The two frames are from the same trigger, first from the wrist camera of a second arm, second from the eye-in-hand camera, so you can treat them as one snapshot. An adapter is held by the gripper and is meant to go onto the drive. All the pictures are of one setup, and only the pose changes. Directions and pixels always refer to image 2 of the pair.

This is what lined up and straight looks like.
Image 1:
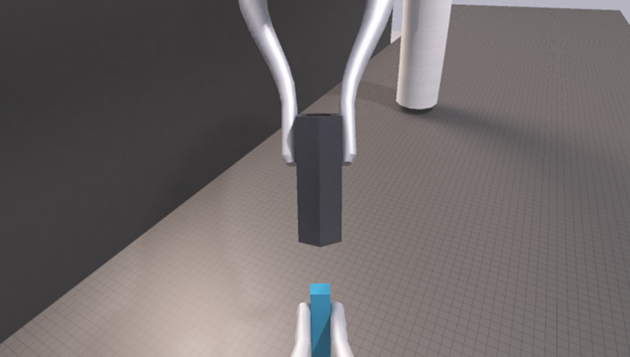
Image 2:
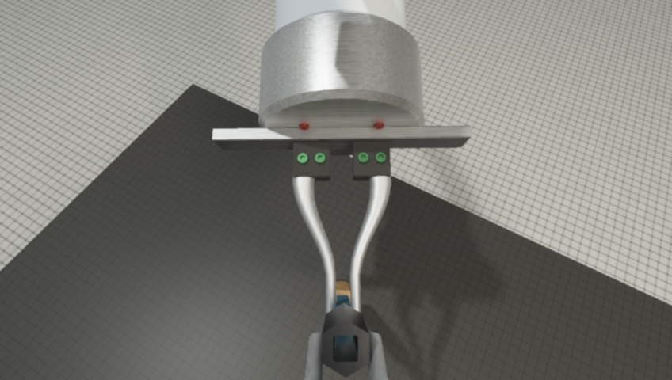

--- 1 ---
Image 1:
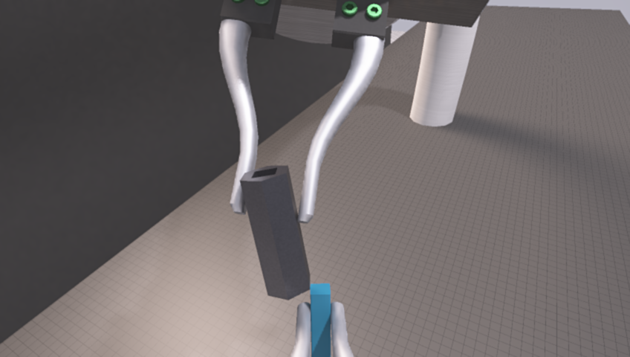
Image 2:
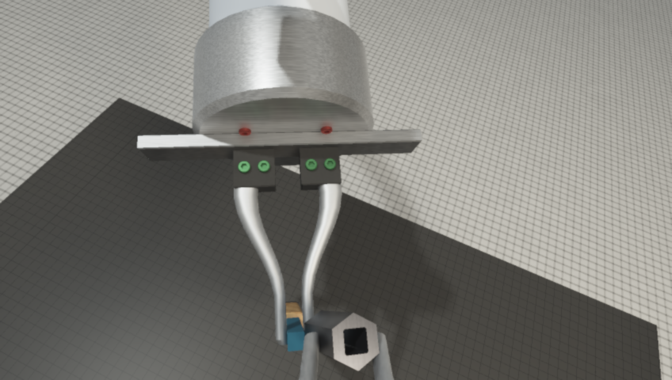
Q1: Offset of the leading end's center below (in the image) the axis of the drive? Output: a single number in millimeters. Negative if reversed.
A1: -3.4
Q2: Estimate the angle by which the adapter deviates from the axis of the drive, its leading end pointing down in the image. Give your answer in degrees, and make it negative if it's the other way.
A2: +4
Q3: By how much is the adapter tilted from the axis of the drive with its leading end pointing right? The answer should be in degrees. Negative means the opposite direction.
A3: -9
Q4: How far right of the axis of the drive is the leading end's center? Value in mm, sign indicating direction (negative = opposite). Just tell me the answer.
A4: +9.2
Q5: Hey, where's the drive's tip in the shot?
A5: x=296, y=341
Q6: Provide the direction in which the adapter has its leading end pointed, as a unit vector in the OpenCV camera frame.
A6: [-0.27, 0.28, 0.92]
